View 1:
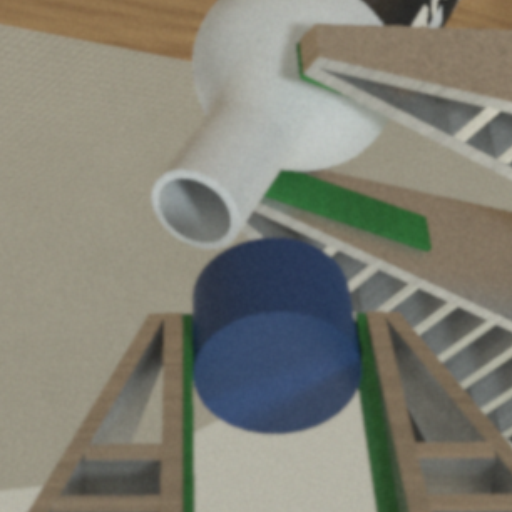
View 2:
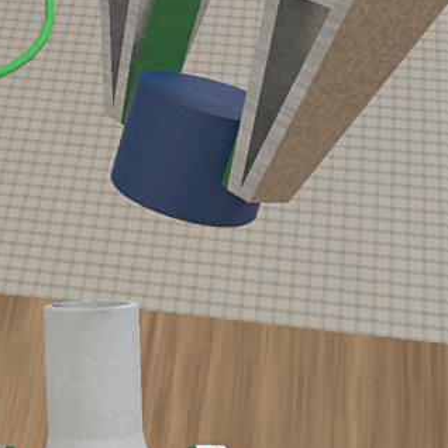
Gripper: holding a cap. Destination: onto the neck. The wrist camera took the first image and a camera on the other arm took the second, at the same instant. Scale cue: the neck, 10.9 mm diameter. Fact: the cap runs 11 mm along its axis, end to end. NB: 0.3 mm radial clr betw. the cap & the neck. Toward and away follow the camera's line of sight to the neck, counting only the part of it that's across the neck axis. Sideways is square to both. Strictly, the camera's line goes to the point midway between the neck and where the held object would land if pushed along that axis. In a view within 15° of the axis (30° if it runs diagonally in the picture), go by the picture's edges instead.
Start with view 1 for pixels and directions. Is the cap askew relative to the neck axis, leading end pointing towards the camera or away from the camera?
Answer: Away
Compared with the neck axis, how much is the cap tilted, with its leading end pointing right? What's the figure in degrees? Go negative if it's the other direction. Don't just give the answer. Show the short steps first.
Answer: Leading end at [270, 297]
10 mm back along its center line: [276, 365]
If it were straight, that would be at [231, 361]
The difference has a component of 39.2 px right
At about 10.54 px/mm, that's 39.2 / 10.54 = 3.7 mm
Its tail end leans asin(3.7 / 10) = 22° that way, so its leading end points left
=> -22
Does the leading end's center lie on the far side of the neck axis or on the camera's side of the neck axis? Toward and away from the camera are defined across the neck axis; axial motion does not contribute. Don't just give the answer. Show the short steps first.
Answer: View 1: leading end at [270, 297], neck at [194, 210]
View 2: leading end at [182, 197], neck at [90, 304]
Let g be the gap along the axis, d the offset away from view 1's camera, and s the offset to the right in view 1
s ≈ 11.8 mm
In view 1 it looks 2.6 mm out along the axis: 0.71 g + 0.7 d - 0.04 s = 2.6
In view 2 it looks 11.0 mm out along the axis: 1.0 g - 0.02 d - 0.08 s = 11.0
Solving: g = 11.8 mm, d = -7.6 mm
=> Camera's side
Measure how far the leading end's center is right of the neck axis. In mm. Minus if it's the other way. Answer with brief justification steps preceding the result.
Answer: Leading end at [270, 297], neck at [194, 210]
Gap along the axis ≈ 11.9 mm
Pushed straight on, it lands at [312, 228]
Its miss has a component of 107.7 px right
Scale that way ≈ 9.15 px/mm
Offset = 107.7 / 9.15 = 11.8 mm
=> 11.8
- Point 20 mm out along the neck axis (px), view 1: [112, 324]
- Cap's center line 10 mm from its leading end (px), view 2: [209, 107]
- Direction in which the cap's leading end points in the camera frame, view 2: [-0.23, 0.90, 0.38]
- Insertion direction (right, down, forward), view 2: [0.04, 1.00, 0.05]
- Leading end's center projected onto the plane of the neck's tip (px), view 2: [185, 309]
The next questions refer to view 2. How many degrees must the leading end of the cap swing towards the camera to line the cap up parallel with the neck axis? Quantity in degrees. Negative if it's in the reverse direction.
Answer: 19
